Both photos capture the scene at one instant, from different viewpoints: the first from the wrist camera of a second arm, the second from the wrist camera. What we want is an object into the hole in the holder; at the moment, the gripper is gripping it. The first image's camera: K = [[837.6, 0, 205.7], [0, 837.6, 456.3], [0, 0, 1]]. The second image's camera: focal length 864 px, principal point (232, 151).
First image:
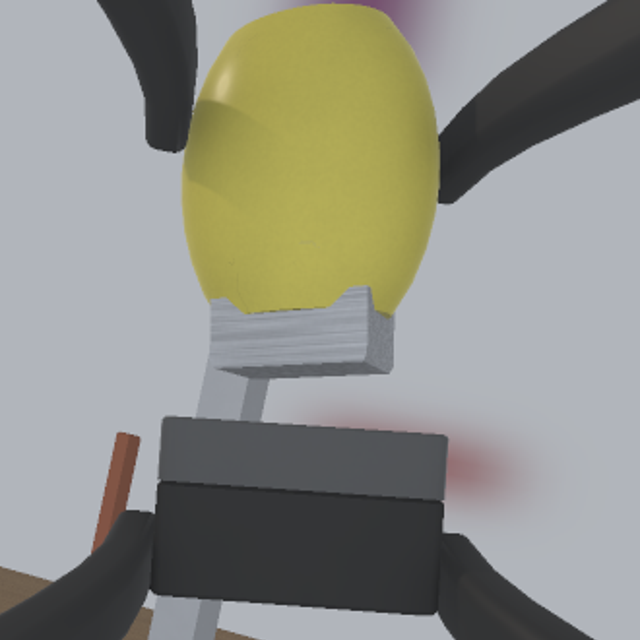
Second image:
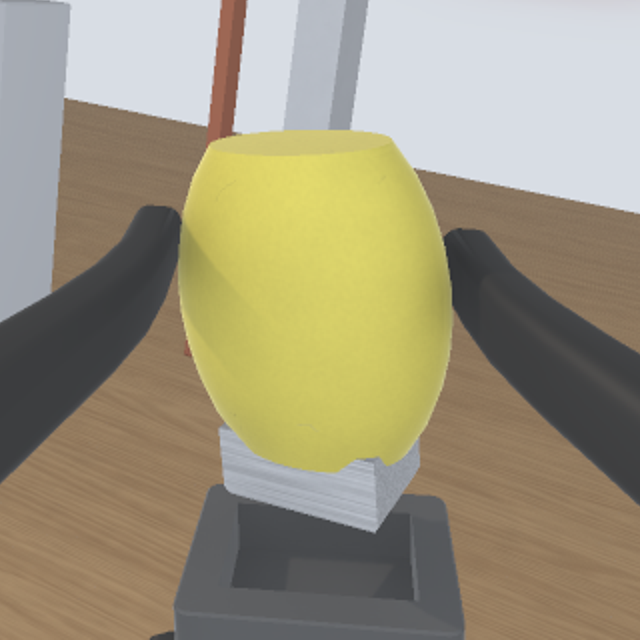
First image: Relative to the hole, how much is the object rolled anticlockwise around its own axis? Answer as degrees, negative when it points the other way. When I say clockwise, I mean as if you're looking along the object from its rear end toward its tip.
-23
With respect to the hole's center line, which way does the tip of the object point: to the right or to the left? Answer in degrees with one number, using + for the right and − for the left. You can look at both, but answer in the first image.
3
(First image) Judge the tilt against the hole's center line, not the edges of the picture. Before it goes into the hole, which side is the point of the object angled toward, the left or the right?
It's angled toward the right.
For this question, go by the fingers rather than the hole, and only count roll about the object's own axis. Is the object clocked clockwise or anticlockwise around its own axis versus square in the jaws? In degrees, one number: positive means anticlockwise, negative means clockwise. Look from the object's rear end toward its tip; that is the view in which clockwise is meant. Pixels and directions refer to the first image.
-29
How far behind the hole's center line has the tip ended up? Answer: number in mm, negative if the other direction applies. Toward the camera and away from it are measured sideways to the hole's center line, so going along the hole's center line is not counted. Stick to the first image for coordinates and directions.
2
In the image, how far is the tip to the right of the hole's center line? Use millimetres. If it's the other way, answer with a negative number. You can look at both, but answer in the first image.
0
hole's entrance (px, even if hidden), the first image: (297, 431)
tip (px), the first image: (303, 371)
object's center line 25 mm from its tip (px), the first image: (304, 225)
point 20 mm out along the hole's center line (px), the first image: (305, 313)
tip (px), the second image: (323, 483)
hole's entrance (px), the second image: (320, 547)
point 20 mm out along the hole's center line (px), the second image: (319, 435)
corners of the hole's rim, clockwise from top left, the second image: (237, 503), (411, 513), (419, 601), (218, 586)
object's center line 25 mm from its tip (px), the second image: (312, 340)
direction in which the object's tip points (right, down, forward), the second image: [0.09, 0.98, 0.18]
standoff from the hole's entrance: 10 mm
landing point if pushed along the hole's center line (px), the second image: (323, 540)
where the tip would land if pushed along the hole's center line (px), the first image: (299, 432)
